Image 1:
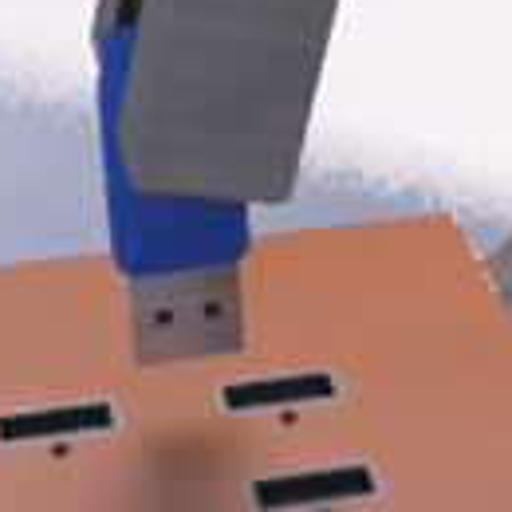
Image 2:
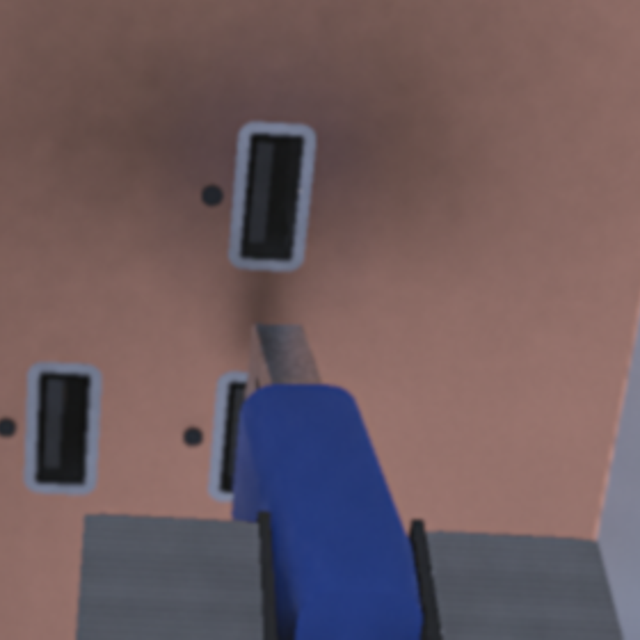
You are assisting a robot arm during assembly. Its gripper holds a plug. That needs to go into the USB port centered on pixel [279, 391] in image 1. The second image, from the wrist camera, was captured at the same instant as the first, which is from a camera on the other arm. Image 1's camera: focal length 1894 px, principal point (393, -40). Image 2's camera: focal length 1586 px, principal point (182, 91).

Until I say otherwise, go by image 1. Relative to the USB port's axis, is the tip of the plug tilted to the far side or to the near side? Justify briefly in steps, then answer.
If it were straight, the plug would be seen about 56° from end-on
It's seen about 60° from end-on
Its back end leans 60 - 56 = 4° to the far side, so its tip points to the near side
=> near side
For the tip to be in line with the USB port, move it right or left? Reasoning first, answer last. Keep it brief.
Tip at (188, 350), USB port at (279, 391)
Gap along the axis ≈ 6.4 mm
Pushed straight in, it lands at (189, 399)
Its miss has a component of 89.8 px left
Scale that way ≈ 9.0 px/mm
Offset = 89.8 / 9.0 = 10.0 mm
=> right
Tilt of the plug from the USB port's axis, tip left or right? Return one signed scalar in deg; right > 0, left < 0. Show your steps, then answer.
Tip at (188, 350)
10 mm back along its center line: (182, 268)
If it were straight, that would be at (187, 271)
The difference has a component of 5.3 px left
At about 9.32 px/mm, that's 5.3 / 9.32 = 0.6 mm
Its back end leans asin(0.6 / 10) = 3° that way, so its tip points right
=> 3
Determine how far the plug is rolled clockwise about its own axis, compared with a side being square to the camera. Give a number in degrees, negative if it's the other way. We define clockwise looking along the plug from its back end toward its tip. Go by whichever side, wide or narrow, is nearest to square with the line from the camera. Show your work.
Across its tip, its midline runs from (134, 359) to (242, 341)
Square to the camera, that would run from (133, 355) to (243, 344)
So it's rolled about 7° counterclockwise
=> -7
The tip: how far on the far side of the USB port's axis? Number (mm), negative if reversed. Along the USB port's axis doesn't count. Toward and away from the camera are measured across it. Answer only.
-1.0
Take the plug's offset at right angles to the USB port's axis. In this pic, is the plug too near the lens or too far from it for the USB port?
Too near
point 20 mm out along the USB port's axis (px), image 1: (279, 236)
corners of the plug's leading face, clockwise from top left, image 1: (131, 349), (238, 331), (246, 351), (136, 369)
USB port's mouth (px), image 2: (248, 438)
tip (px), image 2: (271, 384)
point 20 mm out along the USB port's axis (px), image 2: (260, 579)
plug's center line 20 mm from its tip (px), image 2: (310, 519)
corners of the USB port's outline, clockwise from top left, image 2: (227, 380), (280, 383), (269, 494), (218, 492)
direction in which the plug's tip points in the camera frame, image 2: [-0.09, -0.33, 0.94]
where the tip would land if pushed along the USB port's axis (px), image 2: (267, 346)
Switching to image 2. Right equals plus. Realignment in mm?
-2.5 mm
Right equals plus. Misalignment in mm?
2.5 mm
